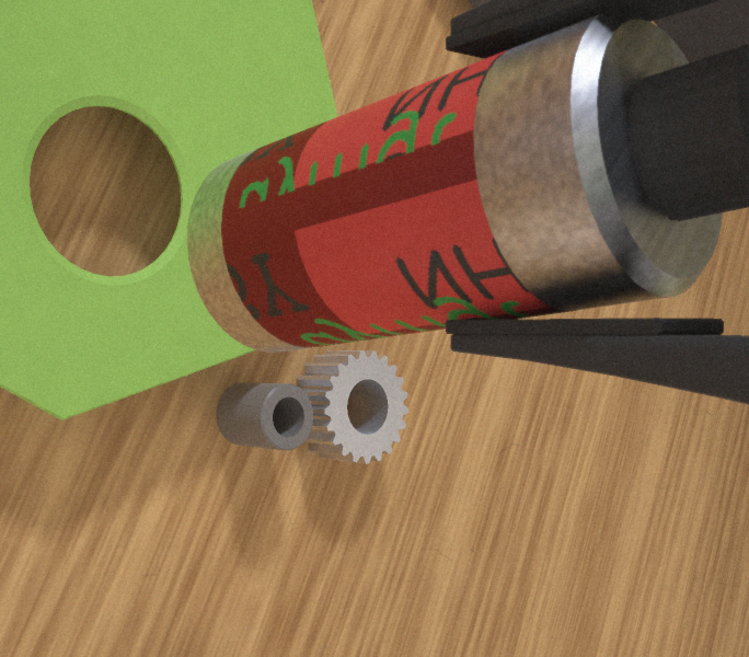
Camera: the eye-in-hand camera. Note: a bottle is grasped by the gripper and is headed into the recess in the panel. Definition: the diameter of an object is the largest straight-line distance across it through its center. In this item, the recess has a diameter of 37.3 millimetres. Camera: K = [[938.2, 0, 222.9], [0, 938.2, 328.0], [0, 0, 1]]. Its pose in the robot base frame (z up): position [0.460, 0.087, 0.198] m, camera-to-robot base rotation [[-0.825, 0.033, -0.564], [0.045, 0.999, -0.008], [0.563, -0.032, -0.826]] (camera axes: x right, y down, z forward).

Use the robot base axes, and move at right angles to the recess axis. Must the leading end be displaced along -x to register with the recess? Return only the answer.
no

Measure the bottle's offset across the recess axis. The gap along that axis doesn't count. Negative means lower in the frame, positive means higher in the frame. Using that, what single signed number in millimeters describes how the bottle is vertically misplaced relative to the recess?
-19.2 mm

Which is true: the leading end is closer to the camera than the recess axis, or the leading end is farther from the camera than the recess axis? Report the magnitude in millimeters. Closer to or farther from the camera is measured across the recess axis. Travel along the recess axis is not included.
farther, 1.9 mm

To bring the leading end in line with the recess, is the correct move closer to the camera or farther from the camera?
closer

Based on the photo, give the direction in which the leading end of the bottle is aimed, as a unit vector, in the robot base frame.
[0.10, 0.08, -0.99]

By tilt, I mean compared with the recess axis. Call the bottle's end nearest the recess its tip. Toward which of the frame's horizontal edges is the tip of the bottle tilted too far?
Toward the bottom edge

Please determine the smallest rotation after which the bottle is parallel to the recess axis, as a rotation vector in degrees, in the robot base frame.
[-5, 6, 0]

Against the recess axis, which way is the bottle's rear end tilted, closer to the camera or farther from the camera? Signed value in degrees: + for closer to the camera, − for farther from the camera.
-7

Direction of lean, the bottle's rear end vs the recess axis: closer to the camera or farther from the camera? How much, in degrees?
farther, 7°

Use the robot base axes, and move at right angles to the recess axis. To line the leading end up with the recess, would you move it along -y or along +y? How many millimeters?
-y, 18.3 mm
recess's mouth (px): (111, 190)
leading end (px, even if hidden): (258, 255)
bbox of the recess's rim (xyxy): [31, 105, 184, 275]
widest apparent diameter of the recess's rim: 173 px
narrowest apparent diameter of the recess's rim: 149 px
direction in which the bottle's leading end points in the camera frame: [-0.64, 0.12, 0.76]
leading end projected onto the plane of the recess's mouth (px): (140, 274)
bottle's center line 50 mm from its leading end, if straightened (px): (473, 220)
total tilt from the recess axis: 7°
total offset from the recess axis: 19.3 mm
